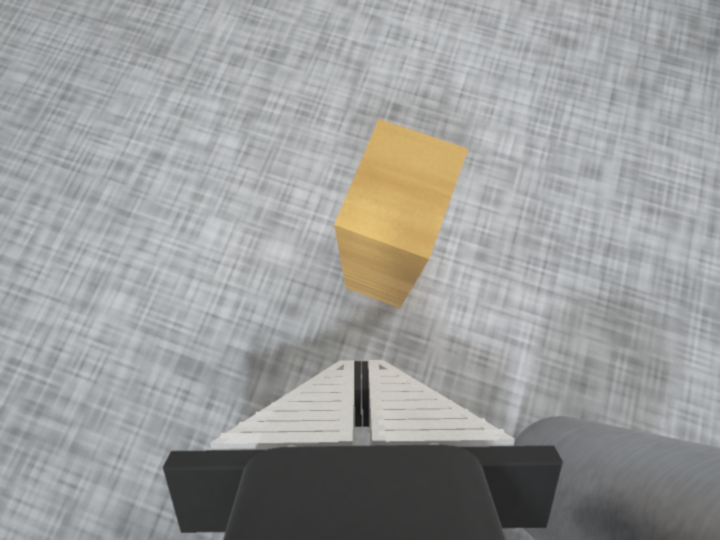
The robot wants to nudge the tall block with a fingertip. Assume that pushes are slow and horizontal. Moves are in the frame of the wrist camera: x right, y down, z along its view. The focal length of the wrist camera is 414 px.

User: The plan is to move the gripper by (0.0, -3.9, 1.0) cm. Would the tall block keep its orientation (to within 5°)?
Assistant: No
